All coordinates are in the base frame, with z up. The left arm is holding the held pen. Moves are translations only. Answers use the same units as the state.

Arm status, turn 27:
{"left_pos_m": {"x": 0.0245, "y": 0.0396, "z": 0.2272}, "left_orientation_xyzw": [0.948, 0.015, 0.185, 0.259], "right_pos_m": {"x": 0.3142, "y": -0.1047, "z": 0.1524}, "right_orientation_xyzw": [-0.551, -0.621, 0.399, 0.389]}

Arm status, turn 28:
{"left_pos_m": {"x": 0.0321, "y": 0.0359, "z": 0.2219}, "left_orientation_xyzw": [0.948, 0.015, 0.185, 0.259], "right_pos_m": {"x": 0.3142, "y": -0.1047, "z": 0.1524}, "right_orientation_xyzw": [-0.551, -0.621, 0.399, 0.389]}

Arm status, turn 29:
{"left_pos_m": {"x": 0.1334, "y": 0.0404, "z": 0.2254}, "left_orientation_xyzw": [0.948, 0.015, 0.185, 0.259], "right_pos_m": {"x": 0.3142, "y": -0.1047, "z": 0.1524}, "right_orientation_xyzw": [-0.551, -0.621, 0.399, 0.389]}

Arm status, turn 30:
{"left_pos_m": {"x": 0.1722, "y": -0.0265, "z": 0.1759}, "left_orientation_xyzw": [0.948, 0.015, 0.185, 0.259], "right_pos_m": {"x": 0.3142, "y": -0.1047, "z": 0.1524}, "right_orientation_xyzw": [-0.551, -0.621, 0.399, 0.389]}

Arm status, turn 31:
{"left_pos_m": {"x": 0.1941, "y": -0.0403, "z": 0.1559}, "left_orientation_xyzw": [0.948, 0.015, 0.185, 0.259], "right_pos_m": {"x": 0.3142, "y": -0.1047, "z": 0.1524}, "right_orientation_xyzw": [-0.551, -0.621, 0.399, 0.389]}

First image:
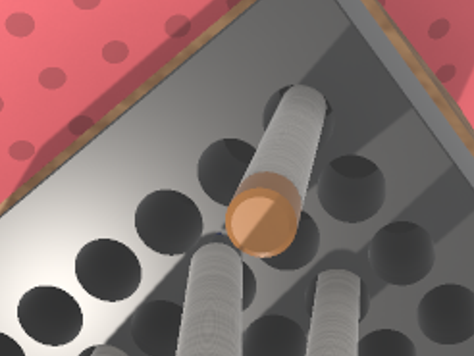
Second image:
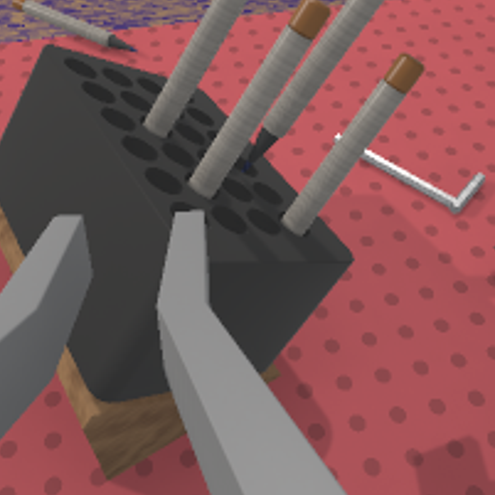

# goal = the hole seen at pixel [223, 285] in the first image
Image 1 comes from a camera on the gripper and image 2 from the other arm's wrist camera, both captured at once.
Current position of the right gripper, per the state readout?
{"x": 0.3142, "y": -0.1047, "z": 0.1524}

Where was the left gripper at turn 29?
{"x": 0.1334, "y": 0.0404, "z": 0.2254}

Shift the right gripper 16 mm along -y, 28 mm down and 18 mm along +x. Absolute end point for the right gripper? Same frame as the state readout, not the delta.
{"x": 0.3322, "y": -0.1207, "z": 0.1244}
